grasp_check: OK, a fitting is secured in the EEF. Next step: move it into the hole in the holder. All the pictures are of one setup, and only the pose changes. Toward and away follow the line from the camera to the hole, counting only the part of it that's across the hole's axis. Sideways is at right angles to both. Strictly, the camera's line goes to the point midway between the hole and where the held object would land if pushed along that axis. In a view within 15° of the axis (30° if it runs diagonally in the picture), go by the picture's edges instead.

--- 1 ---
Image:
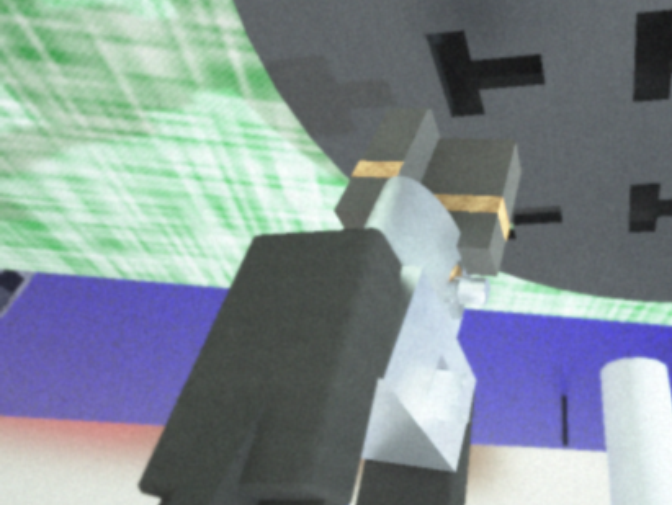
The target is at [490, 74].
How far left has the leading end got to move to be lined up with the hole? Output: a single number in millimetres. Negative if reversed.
-4
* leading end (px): [462, 152]
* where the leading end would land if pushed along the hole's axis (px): [473, 80]

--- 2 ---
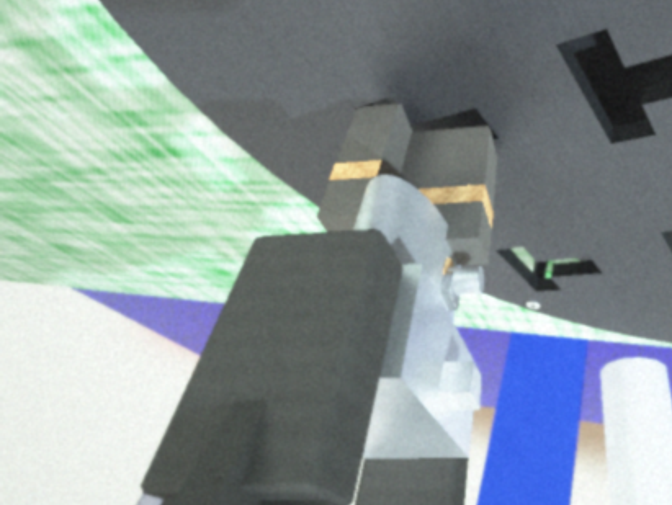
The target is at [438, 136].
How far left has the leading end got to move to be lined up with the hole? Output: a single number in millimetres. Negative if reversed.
0
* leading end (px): [436, 144]
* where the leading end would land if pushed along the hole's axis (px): [439, 136]

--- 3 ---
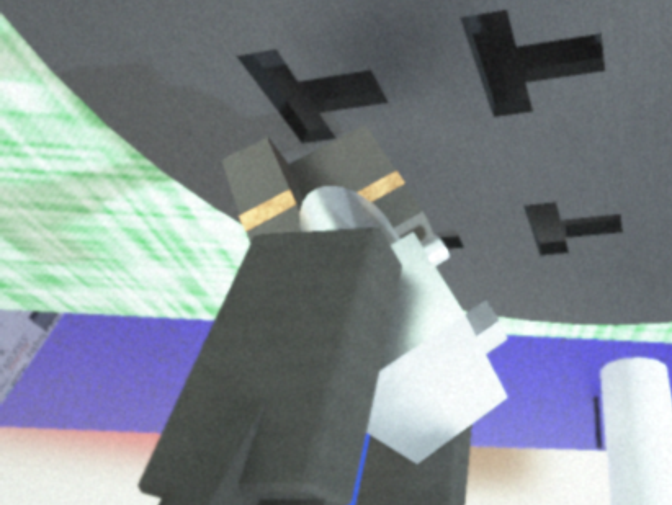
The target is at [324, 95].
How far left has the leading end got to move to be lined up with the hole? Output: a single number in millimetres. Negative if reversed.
+4
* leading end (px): [316, 166]
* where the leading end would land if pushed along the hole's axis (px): [337, 115]

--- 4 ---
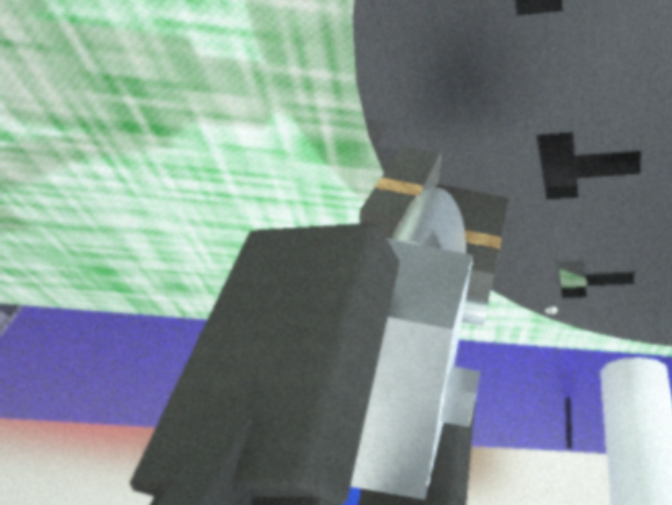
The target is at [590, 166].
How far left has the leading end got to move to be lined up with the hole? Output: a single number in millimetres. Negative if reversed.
-34
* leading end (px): [453, 201]
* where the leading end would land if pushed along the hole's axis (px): [460, 151]

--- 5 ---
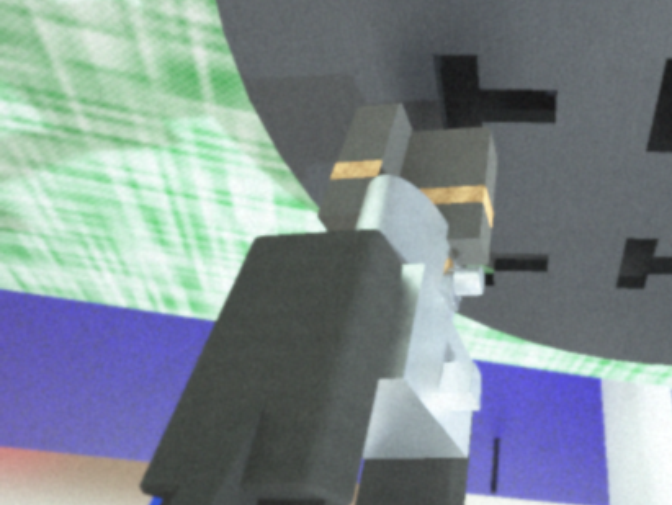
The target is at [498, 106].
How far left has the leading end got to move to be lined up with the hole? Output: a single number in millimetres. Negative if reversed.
-12
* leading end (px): [436, 144]
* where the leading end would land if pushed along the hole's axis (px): [442, 117]

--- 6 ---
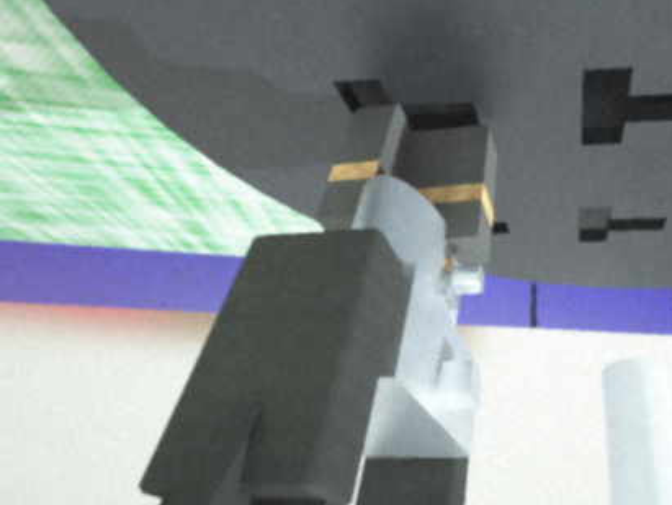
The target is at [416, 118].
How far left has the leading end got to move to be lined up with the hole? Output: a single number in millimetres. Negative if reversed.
+5
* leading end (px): [436, 143]
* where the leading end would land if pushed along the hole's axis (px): [438, 128]

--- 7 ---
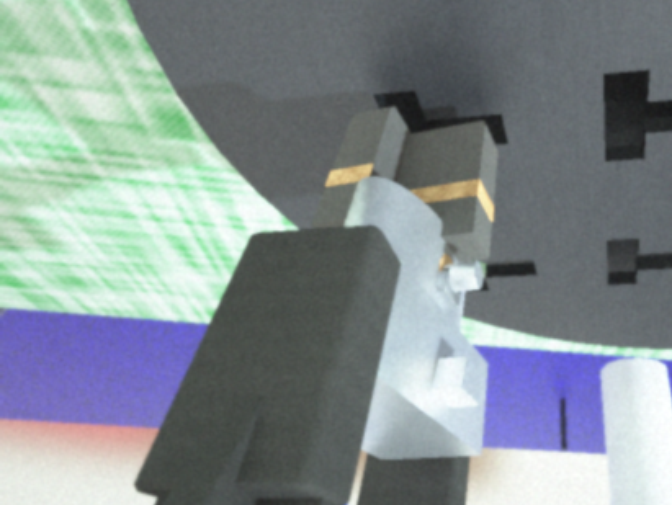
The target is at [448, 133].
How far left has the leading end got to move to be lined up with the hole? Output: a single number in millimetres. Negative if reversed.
-2
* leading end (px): [436, 143]
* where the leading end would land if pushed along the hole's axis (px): [439, 125]

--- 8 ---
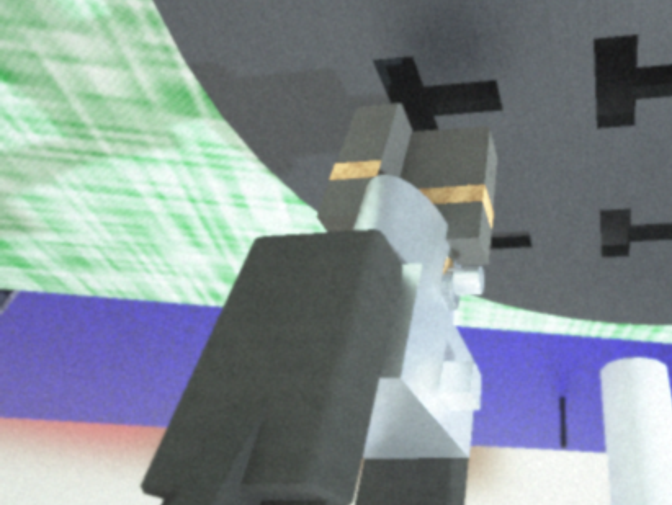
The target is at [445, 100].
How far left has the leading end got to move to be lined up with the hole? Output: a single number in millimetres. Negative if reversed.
0
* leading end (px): [436, 144]
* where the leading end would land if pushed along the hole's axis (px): [445, 100]
